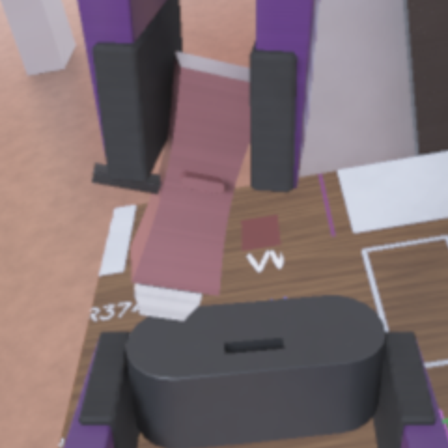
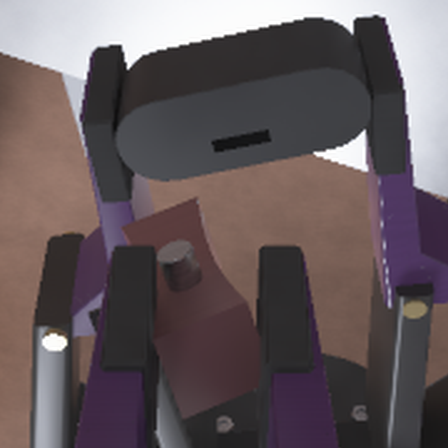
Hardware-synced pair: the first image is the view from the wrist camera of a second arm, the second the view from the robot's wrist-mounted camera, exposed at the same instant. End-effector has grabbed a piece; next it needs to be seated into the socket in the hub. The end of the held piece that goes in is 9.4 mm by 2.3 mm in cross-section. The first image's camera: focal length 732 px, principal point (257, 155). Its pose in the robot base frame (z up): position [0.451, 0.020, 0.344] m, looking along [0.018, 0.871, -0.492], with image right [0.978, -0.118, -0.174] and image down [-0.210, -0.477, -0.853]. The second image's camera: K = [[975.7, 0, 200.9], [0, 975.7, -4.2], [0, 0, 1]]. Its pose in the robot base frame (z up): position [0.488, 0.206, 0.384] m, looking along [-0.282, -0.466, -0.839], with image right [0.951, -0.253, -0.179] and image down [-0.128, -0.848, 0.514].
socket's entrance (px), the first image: (254, 345)
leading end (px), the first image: (162, 314)
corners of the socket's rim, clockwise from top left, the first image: (223, 342), (282, 337), (285, 348), (224, 354)
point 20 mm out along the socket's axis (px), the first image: (253, 244)
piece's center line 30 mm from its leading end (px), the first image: (209, 121)
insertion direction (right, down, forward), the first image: [0.01, 0.88, 0.48]
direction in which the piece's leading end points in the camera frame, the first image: [-0.25, 0.94, 0.25]
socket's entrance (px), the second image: (241, 141)
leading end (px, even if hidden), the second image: (163, 223)
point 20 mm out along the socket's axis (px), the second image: (244, 224)
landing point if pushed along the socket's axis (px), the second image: (166, 176)
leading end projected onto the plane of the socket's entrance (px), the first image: (167, 372)
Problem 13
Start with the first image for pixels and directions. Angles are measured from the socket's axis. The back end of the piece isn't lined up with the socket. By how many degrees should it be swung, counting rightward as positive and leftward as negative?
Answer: -15.9°
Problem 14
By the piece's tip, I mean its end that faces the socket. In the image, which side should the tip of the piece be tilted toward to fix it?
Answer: Right
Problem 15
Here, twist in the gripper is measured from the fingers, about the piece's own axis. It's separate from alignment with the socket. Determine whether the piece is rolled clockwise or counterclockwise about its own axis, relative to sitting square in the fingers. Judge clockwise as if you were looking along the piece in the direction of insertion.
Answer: counterclockwise
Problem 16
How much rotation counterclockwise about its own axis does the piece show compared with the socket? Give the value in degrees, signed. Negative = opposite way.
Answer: 1.5
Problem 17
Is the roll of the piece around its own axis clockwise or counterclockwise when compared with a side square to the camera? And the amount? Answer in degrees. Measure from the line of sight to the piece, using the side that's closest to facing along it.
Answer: counterclockwise, 9.5°
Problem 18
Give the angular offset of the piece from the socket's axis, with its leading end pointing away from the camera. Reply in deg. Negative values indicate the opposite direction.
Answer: -12.6
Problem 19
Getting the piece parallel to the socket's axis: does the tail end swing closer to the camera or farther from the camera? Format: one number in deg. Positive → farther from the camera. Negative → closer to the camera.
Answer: -12.6
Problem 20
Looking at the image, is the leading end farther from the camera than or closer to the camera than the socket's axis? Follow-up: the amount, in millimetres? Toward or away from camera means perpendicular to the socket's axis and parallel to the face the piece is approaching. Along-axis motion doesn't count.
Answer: closer, 5 mm
